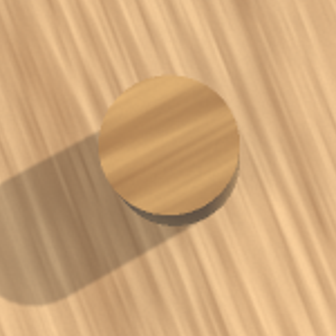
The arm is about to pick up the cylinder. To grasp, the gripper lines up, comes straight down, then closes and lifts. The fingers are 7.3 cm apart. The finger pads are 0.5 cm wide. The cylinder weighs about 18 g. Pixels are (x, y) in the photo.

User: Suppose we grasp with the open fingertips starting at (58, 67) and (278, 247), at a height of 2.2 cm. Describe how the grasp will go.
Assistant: It's held firmly, and lifts cleanly.
